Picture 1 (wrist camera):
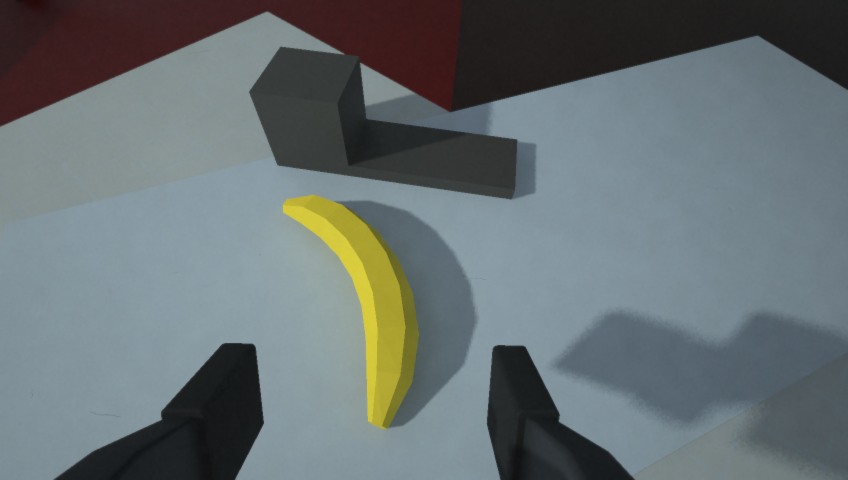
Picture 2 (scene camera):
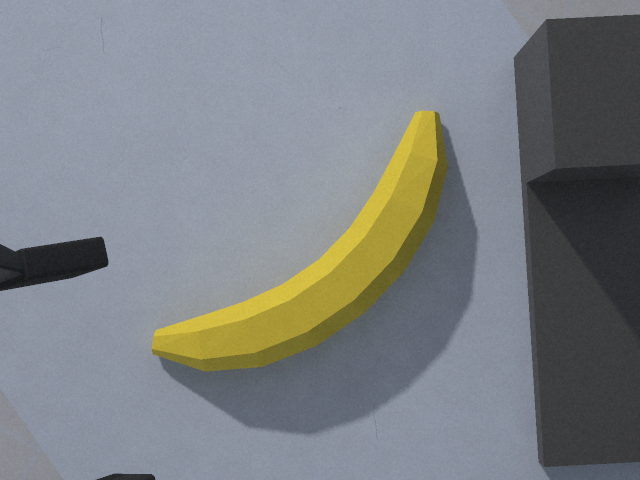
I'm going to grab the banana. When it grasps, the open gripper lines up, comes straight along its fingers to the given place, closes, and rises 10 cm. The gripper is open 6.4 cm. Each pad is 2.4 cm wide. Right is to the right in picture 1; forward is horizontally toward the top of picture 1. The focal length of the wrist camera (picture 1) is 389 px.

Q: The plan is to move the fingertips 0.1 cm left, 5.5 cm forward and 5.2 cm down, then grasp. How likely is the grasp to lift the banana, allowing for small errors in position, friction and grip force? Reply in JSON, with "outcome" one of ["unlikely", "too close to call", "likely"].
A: {"outcome": "too close to call"}

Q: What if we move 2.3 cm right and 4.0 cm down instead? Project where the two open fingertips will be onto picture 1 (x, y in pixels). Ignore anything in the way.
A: [358, 413] and [533, 414]

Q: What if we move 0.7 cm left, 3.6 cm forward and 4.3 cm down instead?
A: [295, 321] and [447, 322]

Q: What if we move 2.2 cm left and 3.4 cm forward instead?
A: [216, 276] and [412, 279]
